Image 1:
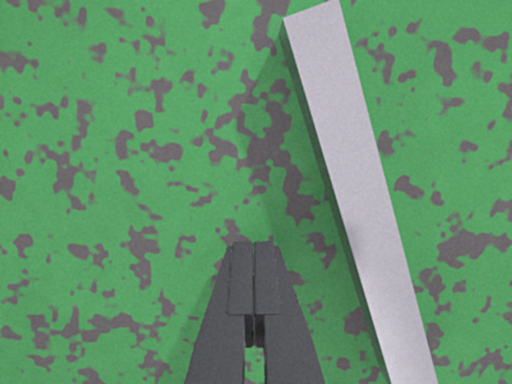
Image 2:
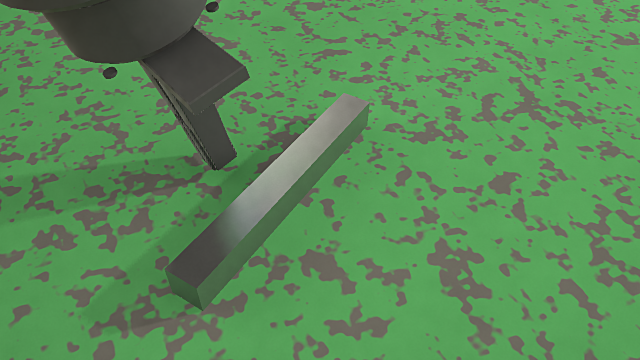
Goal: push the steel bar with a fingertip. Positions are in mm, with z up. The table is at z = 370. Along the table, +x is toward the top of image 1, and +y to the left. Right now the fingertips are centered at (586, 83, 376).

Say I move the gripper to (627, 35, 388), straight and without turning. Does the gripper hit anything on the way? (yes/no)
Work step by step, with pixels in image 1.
Path of the gripper's tip: (253, 256) to (407, 150)
Height above the table: 6 mm to 18 mm
After 25 mm, a finger hits the steel bar at (340, 211).
Answer: yes

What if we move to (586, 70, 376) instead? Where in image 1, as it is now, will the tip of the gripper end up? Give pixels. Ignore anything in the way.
(289, 256)
